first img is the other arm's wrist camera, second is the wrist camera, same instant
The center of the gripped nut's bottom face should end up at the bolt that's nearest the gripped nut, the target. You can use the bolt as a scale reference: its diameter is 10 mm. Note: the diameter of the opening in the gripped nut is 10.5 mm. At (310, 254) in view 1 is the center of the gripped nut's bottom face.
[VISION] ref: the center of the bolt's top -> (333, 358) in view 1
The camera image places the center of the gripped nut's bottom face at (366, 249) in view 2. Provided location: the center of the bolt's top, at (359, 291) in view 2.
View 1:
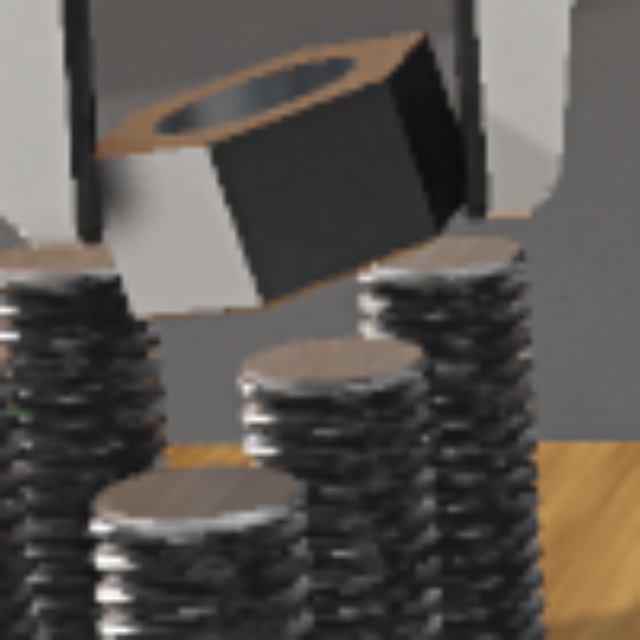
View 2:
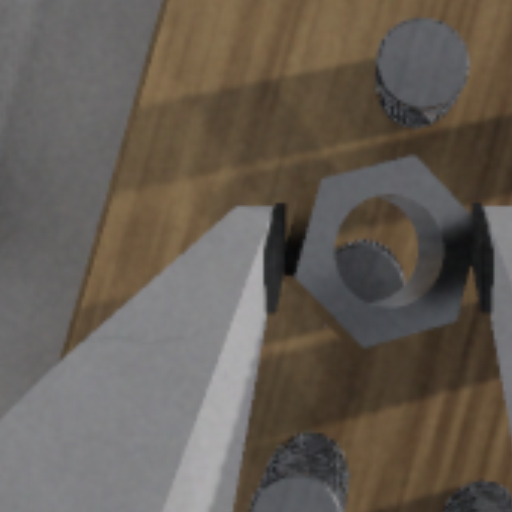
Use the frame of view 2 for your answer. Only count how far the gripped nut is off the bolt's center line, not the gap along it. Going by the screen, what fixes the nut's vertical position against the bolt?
Bring it lower
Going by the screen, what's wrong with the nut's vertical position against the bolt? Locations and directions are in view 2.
It's high
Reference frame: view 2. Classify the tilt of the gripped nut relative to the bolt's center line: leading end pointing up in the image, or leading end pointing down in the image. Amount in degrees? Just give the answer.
0.1° down
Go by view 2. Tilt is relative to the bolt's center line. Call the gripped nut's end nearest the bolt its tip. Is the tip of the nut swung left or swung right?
It's swung left.
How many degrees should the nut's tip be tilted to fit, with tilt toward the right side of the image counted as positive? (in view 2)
15.0°
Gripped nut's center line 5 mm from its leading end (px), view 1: (278, 161)
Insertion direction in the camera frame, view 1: [0.03, 0.98, 0.19]
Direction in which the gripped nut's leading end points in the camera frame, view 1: [0.29, 0.93, 0.23]
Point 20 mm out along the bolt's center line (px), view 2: (356, 302)
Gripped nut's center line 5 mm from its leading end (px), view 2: (380, 250)
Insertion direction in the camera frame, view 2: [0.00, 0.04, 1.00]
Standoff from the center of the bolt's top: 0.006 m
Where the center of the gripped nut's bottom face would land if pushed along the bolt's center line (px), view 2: (367, 248)
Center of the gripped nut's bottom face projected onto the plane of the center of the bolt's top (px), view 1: (318, 380)
